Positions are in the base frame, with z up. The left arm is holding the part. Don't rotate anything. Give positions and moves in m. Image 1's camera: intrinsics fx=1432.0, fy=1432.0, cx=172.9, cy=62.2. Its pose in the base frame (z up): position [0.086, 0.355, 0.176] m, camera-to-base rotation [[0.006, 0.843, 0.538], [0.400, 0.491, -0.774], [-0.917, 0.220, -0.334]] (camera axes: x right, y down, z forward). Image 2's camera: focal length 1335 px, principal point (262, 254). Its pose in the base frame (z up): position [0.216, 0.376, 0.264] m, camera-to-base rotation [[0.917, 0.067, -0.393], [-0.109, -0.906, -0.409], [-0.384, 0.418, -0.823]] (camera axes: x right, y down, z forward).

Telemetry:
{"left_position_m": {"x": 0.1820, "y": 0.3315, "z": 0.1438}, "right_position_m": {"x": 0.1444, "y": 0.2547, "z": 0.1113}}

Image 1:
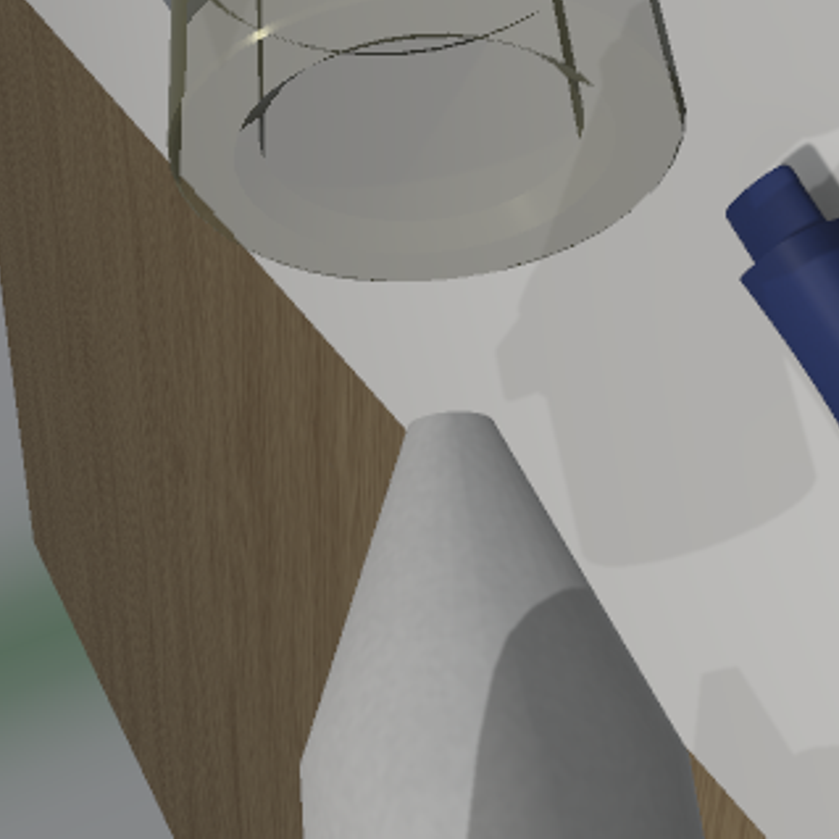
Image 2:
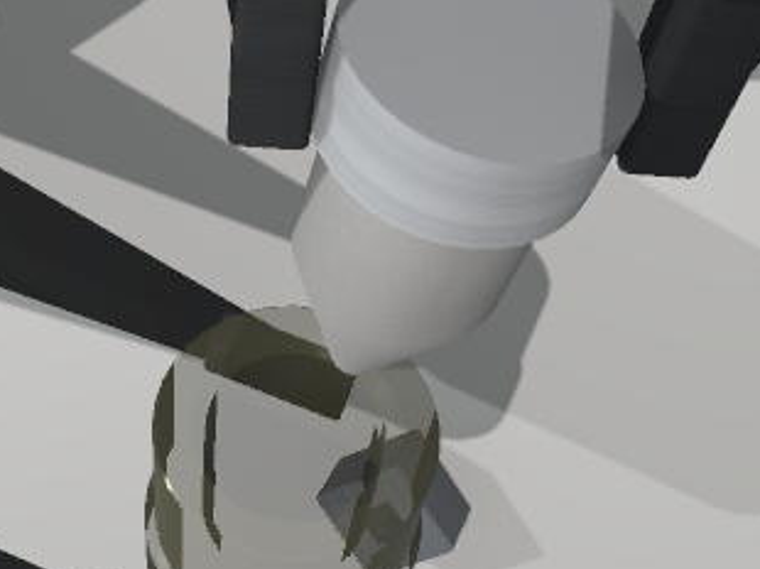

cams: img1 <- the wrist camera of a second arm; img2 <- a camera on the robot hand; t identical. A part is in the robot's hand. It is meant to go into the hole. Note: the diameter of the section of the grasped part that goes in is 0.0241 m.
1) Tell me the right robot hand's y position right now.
0.2547

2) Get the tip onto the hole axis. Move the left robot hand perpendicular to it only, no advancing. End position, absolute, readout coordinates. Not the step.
{"x": 0.1767, "y": 0.3327, "z": 0.1455}
